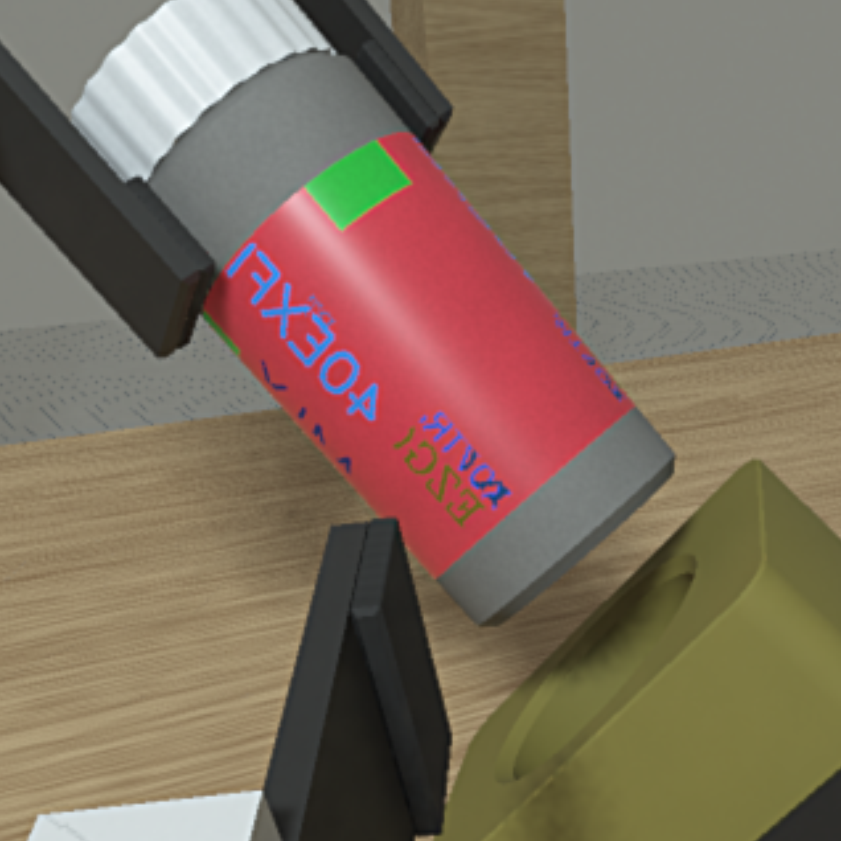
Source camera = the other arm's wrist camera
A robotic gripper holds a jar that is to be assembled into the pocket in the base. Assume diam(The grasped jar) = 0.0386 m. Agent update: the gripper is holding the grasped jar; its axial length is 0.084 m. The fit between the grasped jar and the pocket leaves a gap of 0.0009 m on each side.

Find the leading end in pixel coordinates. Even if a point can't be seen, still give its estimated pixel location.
(584, 550)
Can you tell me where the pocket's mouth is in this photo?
(592, 666)
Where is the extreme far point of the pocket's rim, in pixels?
(575, 646)
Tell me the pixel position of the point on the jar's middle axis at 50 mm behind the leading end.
(349, 276)
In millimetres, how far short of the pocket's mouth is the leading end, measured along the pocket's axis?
12.1 mm
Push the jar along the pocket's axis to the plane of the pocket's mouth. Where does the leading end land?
(644, 604)
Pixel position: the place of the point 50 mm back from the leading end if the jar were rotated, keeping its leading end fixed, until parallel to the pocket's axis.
(312, 305)
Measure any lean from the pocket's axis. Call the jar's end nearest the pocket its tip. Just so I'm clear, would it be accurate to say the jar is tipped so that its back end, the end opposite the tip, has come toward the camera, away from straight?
No
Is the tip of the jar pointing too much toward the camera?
Yes
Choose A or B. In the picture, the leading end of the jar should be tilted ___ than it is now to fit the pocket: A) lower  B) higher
B
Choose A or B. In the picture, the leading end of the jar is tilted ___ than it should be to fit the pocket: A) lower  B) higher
A
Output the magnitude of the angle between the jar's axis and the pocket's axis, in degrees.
10°
